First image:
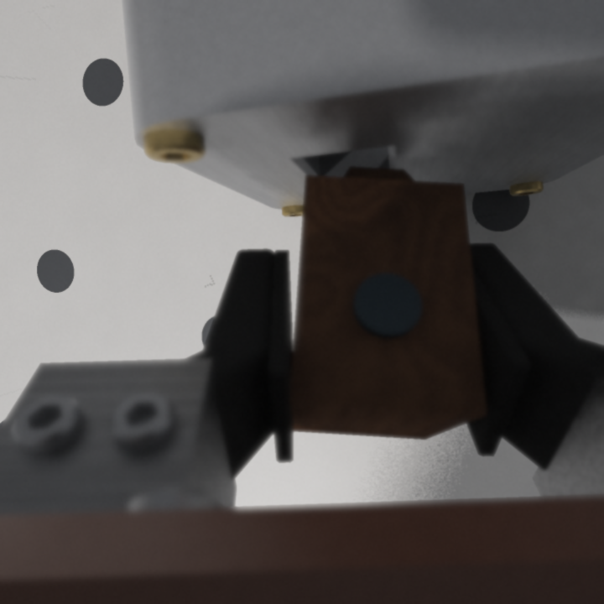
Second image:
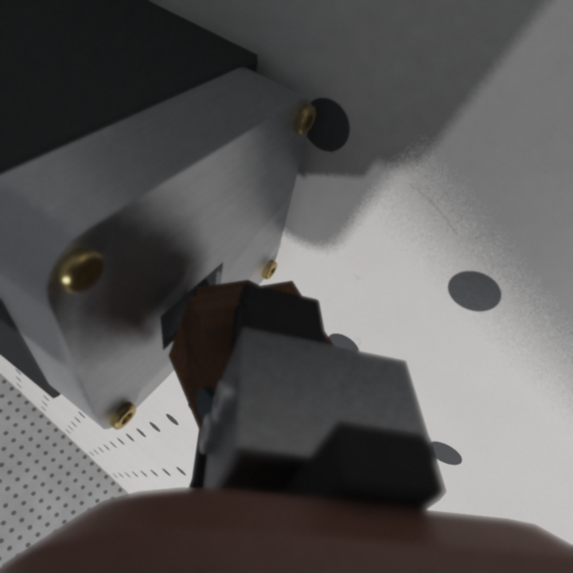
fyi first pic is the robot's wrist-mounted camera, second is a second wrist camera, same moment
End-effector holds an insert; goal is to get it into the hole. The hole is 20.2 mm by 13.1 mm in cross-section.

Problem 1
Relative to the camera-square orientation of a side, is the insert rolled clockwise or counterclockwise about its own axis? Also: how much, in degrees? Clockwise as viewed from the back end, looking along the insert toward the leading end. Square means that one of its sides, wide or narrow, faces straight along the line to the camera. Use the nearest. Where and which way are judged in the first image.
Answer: clockwise, 8 degrees
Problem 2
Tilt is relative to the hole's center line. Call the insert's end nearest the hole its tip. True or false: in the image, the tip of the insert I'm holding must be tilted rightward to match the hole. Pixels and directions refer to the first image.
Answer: False
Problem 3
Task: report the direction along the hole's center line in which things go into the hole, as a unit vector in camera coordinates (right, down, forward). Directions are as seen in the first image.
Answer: [-0.07, -1.00, -0.07]
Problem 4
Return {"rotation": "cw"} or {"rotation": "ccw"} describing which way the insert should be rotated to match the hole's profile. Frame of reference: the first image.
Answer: {"rotation": "ccw"}
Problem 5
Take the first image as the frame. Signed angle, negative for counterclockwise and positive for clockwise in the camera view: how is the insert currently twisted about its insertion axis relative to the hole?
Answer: 12°
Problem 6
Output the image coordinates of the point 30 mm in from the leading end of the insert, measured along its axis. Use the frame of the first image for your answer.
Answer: (370, 358)
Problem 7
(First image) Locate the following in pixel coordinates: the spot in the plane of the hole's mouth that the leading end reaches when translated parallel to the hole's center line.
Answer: (369, 172)
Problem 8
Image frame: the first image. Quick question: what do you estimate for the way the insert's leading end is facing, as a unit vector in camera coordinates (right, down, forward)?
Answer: [0.06, -0.92, 0.39]
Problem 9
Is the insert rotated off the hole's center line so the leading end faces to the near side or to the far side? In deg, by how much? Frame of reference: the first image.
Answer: far side, 28 degrees
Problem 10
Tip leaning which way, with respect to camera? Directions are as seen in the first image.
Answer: Away from the camera.
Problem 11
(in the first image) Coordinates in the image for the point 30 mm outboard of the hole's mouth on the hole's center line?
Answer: (359, 346)
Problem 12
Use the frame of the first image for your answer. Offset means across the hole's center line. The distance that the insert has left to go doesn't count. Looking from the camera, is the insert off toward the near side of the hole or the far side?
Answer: Far side
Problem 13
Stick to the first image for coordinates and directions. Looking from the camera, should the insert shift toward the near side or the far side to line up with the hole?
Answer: Near side
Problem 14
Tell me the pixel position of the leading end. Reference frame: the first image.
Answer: (370, 194)
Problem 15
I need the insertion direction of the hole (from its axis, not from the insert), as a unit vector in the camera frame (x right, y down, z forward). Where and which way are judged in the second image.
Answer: [-0.82, -0.52, 0.22]
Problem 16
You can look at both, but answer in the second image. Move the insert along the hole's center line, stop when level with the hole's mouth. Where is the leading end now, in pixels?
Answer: (206, 286)
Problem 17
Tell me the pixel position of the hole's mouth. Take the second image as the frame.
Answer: (193, 305)
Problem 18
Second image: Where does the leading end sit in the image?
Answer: (218, 294)
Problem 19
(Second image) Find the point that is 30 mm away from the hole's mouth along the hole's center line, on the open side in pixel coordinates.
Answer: (291, 373)
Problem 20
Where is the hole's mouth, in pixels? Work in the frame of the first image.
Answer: (349, 168)
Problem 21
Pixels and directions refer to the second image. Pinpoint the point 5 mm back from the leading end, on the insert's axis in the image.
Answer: (226, 310)
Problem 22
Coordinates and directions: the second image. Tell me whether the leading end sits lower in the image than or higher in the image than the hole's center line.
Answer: higher
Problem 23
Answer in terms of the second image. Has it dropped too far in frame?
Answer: No
